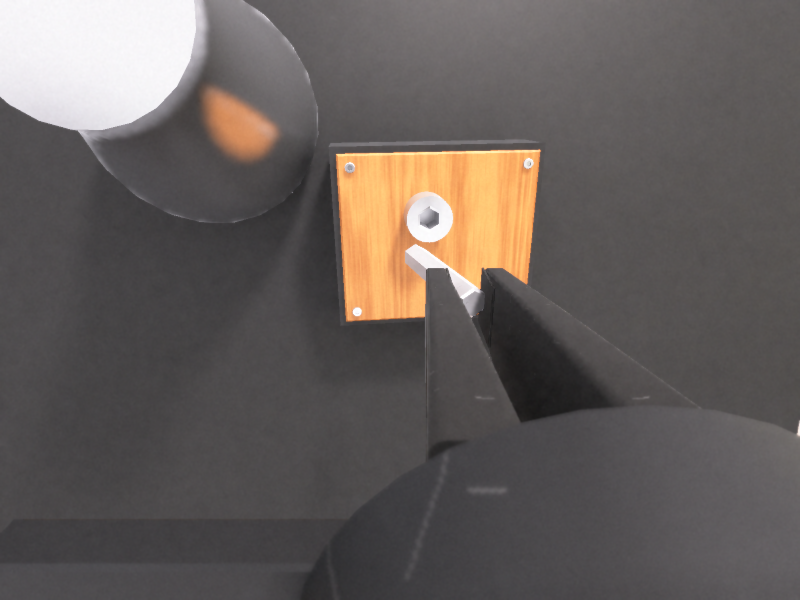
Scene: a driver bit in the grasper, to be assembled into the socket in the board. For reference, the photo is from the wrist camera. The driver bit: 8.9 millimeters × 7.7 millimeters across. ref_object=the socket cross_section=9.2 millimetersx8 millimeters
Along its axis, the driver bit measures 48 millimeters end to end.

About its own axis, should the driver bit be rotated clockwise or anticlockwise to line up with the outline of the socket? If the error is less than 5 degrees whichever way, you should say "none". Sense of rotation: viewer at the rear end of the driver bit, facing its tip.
none
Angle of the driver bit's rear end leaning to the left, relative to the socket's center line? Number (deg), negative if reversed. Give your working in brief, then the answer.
Tip at [414, 255]
30 mm back along its center line: [447, 282]
If it were straight, that would be at [427, 283]
The difference has a component of 19.5 px to the right
At about 3.17 px/mm, that's 19.5 / 3.17 = 6.2 mm
Its rear end leans asin(6.2 / 30) = 12° that way, so its tip points to the left
Answer: -12
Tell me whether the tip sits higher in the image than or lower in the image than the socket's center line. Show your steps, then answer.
Tip at [414, 255], socket at [429, 219]
Gap along the axis ≈ 26.7 mm
Pushed straight in, it lands at [405, 237]
Its miss has a component of 17.4 px toward the bottom of the picture
Scale that way ≈ 2.34 px/mm
Offset = 17.4 / 2.34 = 7.4 mm
Answer: lower
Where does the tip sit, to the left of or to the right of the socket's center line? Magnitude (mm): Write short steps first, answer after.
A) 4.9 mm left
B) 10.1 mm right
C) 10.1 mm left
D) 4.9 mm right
Tip at [414, 255], socket at [429, 219]
Gap along the axis ≈ 26.7 mm
Pushed straight in, it lands at [405, 237]
Its miss has a component of 23.8 px to the left
Scale that way ≈ 2.35 px/mm
Offset = 23.8 / 2.35 = 10.1 mm
Answer: C
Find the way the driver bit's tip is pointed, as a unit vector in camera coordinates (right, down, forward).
[-0.31, -0.36, 0.88]
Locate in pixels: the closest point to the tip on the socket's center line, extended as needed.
[442, 235]
